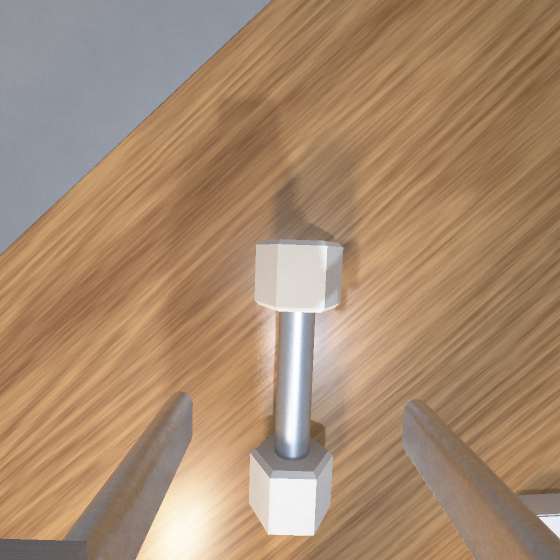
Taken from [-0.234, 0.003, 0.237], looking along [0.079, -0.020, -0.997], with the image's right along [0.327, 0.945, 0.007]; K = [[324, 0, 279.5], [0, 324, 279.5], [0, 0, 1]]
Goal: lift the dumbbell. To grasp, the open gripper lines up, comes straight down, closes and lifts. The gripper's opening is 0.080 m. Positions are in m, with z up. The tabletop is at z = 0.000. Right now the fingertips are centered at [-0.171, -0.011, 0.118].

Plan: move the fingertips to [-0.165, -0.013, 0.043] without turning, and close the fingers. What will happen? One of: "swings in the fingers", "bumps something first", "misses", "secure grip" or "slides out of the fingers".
misses

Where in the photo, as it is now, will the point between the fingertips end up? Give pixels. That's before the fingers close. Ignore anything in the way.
[288, 367]

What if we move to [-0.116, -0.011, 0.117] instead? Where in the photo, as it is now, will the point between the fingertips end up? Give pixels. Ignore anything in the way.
[342, 543]

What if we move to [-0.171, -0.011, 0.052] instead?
[290, 363]
